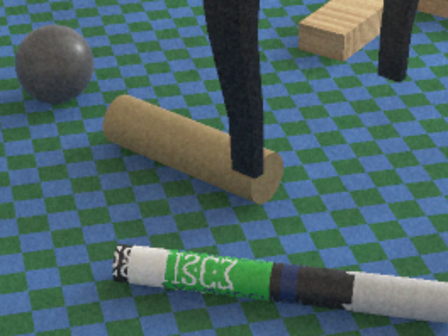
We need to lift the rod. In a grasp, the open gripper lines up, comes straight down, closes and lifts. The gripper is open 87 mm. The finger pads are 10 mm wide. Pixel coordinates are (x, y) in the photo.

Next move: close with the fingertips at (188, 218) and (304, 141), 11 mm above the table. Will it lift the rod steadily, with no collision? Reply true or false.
true
